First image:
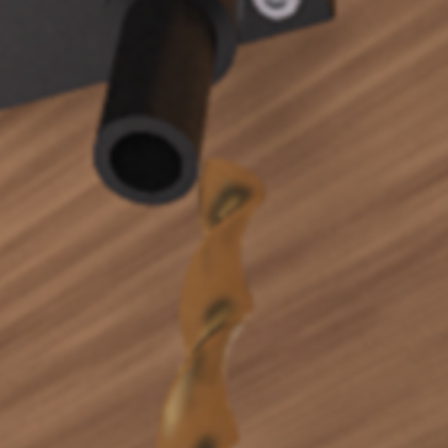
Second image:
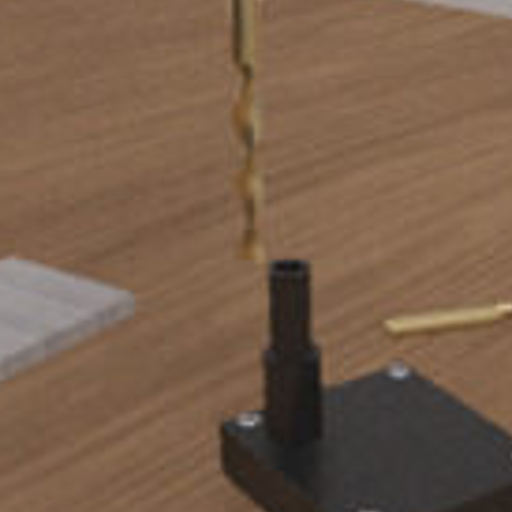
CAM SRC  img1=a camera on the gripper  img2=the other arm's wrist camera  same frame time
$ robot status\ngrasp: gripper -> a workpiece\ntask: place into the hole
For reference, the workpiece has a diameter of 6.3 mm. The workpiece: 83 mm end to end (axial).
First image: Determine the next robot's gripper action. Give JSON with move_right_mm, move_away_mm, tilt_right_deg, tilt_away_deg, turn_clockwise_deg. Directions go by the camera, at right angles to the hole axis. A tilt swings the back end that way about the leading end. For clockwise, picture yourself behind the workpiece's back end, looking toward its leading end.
{"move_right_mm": -8.4, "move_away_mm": 2.6, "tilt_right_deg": 1, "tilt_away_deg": 1, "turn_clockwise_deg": 0}
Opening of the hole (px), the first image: (145, 162)
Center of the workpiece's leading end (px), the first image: (235, 177)
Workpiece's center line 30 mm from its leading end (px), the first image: (203, 401)
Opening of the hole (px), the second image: (289, 266)
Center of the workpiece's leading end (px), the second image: (251, 260)
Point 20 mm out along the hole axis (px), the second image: (286, 184)
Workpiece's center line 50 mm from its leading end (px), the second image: (244, 41)
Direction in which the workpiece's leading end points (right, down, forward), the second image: [-0.06, 0.90, 0.43]
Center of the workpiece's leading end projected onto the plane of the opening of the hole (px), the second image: (252, 272)
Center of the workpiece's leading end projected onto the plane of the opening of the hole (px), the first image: (237, 157)
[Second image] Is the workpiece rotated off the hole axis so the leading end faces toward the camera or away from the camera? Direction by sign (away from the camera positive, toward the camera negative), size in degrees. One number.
1
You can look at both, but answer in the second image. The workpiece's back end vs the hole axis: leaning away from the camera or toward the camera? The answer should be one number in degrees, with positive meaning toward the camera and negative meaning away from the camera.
1
